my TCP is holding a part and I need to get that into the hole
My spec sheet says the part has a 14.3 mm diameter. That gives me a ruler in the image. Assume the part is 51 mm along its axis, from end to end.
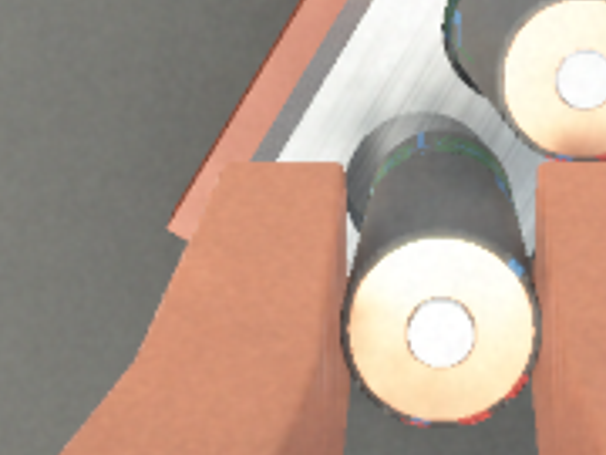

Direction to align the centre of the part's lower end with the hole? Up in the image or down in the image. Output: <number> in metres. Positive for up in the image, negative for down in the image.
0.000
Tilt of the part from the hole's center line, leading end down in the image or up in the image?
down
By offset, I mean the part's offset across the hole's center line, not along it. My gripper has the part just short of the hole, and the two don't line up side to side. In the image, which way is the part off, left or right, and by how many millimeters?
Right, 2 mm
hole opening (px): (421, 188)
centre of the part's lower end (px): (441, 199)
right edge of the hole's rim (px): (498, 186)
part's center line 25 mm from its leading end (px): (441, 252)
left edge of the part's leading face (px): (370, 199)
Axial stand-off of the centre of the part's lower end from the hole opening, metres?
Hard to tell from nearly end-on: probably 0.000 to 0.008 m. A look from the side would settle it.
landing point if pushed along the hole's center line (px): (436, 188)
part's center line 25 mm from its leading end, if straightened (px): (467, 262)
